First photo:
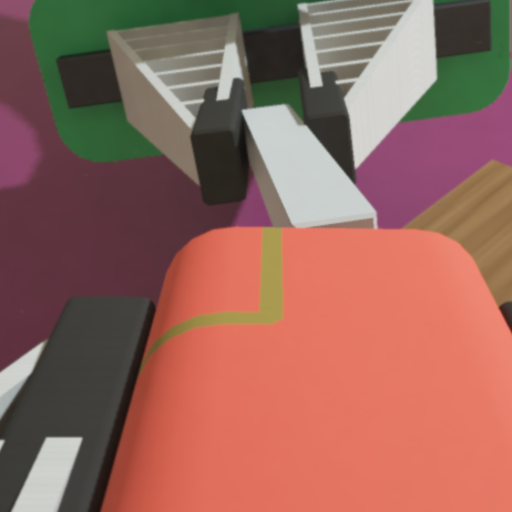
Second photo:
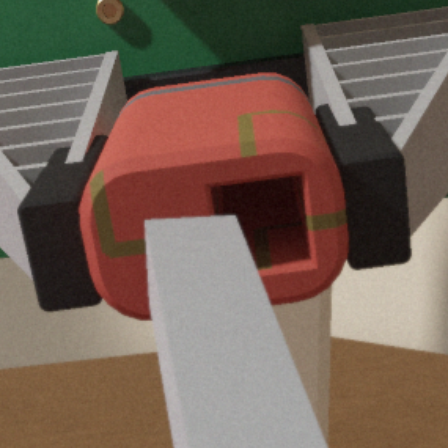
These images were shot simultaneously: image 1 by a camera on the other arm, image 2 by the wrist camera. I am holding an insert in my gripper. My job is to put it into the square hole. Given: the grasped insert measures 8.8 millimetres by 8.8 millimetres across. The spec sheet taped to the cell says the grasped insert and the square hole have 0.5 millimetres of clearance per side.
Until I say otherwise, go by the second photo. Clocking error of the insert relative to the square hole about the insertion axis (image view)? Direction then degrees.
CW 7 deg

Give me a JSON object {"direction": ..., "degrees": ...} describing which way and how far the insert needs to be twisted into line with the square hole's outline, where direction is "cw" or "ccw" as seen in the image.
{"direction": "ccw", "degrees": 7}

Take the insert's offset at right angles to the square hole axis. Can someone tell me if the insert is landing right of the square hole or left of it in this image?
It's landing left of it.

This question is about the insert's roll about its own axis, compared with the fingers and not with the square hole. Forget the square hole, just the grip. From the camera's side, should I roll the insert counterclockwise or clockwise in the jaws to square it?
clockwise

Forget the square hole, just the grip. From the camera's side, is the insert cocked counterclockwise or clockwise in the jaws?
counterclockwise

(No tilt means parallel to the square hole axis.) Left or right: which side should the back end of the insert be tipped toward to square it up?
Left

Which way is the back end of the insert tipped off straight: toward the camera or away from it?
The back end is tipped away from the camera.
